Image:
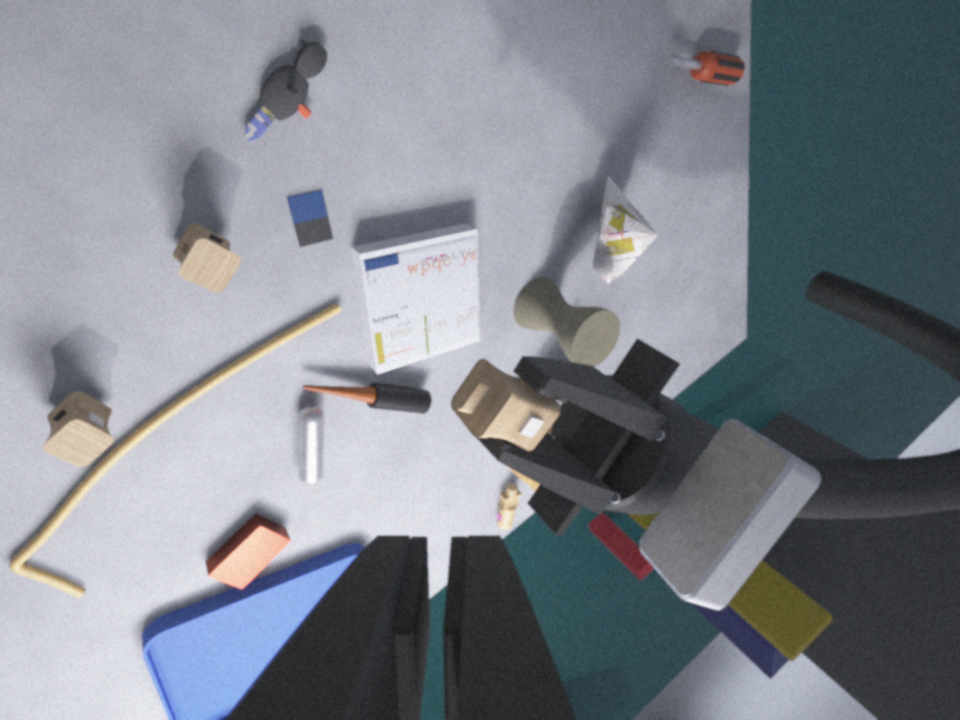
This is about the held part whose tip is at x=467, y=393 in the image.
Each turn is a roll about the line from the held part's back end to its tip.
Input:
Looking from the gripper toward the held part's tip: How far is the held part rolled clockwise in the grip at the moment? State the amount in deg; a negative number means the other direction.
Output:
-4.3

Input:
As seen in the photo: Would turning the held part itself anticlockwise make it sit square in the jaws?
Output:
yes
